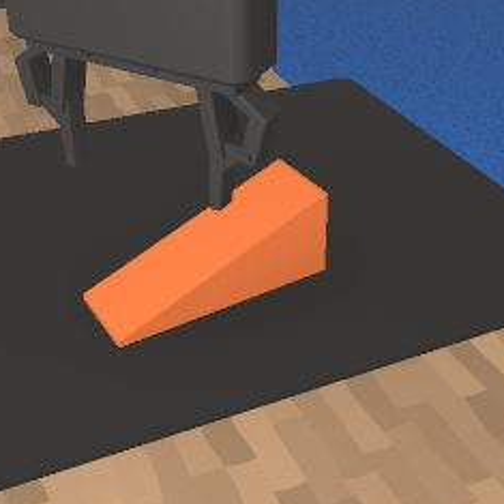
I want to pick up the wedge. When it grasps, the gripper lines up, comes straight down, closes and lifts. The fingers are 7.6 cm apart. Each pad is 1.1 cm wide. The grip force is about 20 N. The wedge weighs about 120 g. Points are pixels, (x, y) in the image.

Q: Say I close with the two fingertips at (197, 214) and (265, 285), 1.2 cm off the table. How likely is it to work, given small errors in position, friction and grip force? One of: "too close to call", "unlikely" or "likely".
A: likely
